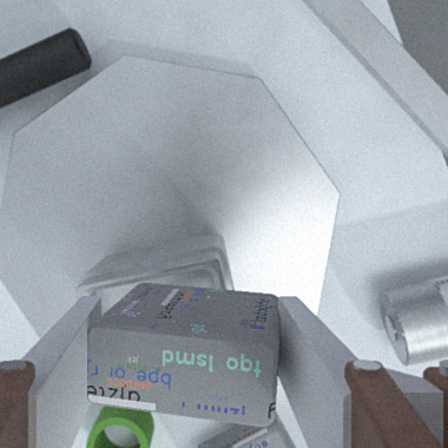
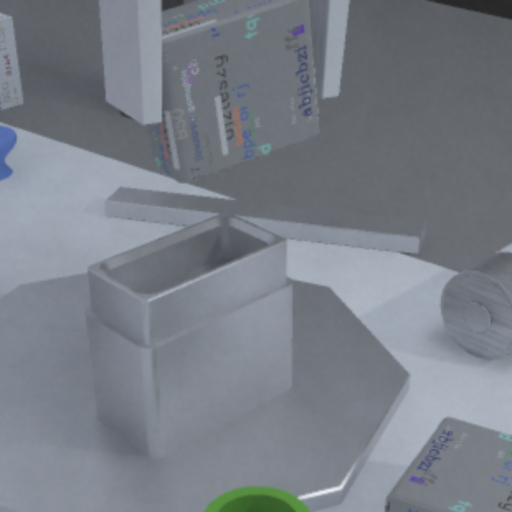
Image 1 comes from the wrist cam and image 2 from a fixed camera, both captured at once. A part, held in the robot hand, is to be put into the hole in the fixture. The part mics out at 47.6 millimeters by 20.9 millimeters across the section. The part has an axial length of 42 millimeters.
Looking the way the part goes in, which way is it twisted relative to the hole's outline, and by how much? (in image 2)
Clockwise, 14°
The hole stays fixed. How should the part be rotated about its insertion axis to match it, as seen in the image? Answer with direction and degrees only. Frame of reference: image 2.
counterclockwise 14 degrees
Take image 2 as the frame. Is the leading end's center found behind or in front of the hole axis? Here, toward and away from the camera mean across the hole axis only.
behind
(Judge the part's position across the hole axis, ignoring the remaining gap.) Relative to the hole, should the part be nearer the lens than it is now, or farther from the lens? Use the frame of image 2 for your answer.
Nearer
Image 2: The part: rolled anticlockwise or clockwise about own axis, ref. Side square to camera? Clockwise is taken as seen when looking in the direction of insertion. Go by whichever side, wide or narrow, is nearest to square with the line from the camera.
anticlockwise
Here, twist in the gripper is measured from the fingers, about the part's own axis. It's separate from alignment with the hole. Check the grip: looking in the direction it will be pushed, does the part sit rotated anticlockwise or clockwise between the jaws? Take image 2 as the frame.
It sits rotated clockwise between the jaws.
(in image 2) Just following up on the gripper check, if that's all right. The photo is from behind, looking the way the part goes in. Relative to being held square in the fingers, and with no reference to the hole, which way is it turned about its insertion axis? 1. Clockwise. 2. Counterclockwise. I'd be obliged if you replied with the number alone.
1
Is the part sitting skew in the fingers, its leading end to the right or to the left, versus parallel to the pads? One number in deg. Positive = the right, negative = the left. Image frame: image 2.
11
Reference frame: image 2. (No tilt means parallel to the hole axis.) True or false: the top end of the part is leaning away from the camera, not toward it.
False
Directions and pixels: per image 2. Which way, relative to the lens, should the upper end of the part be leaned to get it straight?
Away from the lens
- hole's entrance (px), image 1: (153, 309)
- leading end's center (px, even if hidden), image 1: (205, 319)
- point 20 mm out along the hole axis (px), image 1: (146, 327)
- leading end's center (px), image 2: (236, 148)
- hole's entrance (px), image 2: (188, 252)
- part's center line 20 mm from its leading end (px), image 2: (228, 84)
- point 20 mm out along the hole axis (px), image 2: (186, 190)
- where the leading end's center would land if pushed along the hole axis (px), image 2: (238, 230)
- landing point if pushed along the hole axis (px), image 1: (207, 297)
